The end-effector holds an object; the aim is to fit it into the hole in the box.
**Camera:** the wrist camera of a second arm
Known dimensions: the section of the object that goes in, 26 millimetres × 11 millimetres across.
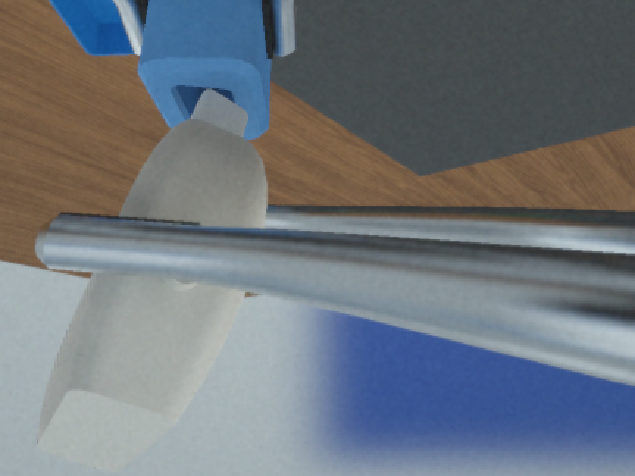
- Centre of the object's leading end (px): (211,130)
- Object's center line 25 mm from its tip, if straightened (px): (201,249)
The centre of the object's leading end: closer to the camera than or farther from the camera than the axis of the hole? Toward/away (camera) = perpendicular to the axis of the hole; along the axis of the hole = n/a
Closer
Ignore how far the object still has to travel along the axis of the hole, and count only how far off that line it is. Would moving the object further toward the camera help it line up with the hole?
No
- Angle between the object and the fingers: 93°
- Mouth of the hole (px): (211,112)
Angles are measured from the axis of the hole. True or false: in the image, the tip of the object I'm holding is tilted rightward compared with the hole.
True
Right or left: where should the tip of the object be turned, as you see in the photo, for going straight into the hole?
left
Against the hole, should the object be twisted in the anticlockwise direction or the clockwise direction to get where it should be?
anticlockwise
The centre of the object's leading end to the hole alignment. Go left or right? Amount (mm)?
0.5 mm left
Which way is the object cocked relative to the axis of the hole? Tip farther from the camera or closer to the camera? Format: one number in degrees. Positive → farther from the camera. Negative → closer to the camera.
+17
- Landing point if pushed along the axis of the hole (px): (213,105)
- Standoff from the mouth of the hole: 5.9 mm
